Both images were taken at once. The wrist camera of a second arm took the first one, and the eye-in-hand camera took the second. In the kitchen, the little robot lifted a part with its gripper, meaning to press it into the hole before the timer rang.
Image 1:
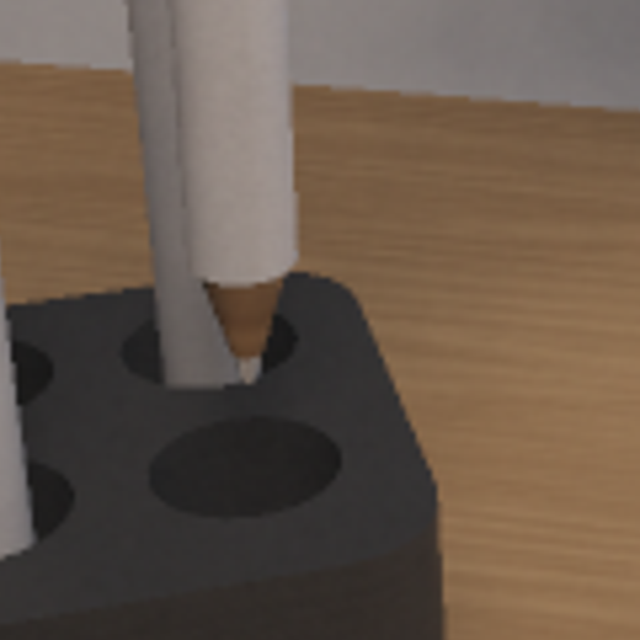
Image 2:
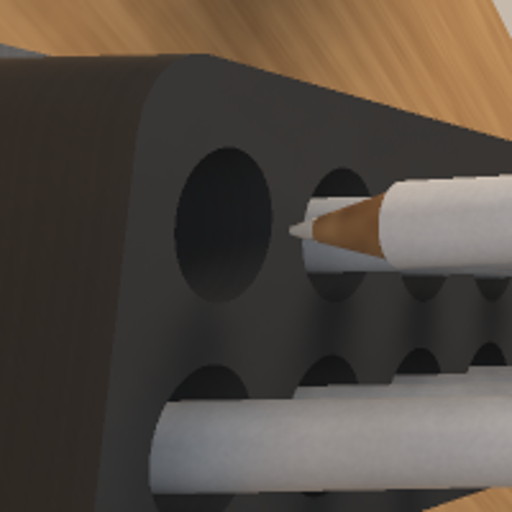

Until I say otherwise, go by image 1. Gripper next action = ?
It's lined up and straight, so push it straight in.
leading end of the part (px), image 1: (248, 380)
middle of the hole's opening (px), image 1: (245, 466)
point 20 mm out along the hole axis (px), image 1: (228, 271)
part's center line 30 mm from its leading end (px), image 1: (232, 78)
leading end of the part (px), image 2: (292, 230)
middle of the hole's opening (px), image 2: (226, 224)
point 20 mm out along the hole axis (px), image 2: (400, 220)
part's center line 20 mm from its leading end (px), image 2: (467, 221)
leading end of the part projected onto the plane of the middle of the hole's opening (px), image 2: (219, 232)
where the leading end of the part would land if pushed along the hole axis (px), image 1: (255, 459)
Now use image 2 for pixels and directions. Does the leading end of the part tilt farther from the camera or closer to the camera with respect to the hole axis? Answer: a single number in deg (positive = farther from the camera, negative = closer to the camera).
1
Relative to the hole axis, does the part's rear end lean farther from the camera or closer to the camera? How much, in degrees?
closer, 1 degree
